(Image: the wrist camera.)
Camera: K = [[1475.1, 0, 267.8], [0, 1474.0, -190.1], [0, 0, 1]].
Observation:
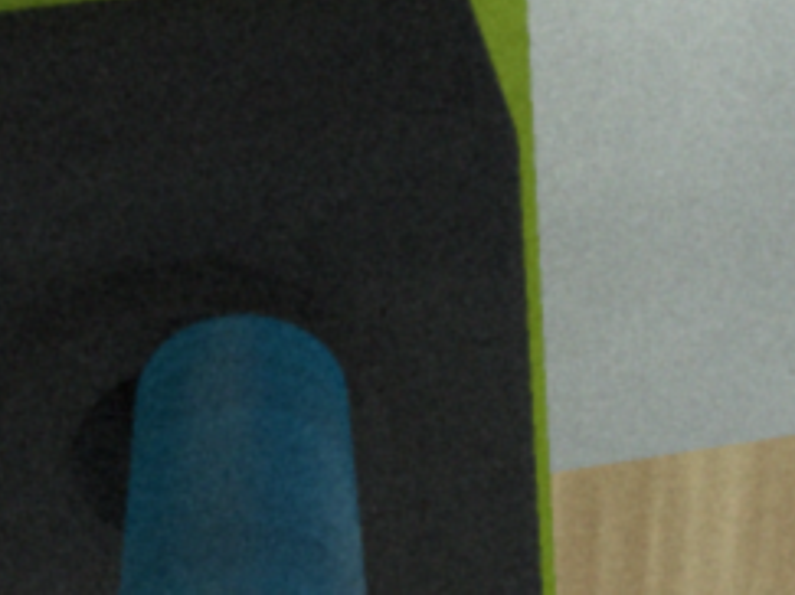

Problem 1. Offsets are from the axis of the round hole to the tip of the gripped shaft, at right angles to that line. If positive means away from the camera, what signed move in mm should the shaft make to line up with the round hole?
+8.7 mm
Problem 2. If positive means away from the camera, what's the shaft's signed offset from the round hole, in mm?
-8.7 mm
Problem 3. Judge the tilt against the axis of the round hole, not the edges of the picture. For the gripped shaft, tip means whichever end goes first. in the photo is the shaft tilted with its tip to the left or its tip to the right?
right
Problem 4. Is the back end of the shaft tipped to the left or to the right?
left
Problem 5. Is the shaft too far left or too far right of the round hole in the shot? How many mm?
Right, 3.5 mm
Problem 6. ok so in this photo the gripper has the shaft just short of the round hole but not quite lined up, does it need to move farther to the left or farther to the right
farther to the left
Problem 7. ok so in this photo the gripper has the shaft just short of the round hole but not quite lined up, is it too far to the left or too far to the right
too far to the right
